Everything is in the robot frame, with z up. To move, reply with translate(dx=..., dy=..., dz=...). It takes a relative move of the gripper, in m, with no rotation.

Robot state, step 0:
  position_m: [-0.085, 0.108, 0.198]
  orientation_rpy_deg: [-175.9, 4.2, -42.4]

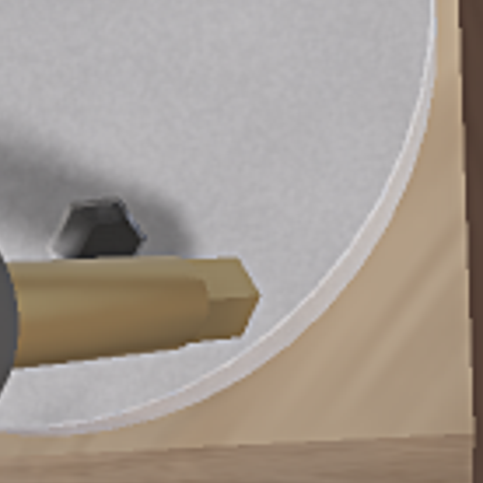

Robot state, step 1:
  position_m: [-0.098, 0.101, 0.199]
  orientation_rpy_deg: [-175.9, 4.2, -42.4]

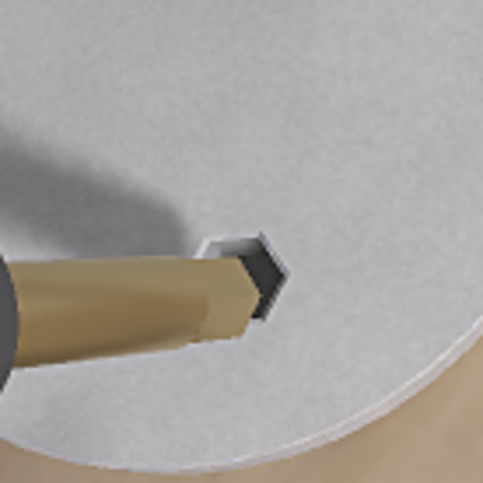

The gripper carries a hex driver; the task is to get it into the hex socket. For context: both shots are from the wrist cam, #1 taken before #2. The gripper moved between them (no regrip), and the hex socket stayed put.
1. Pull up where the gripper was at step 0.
[-0.085, 0.108, 0.198]

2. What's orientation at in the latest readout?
[-175.9, 4.2, -42.4]
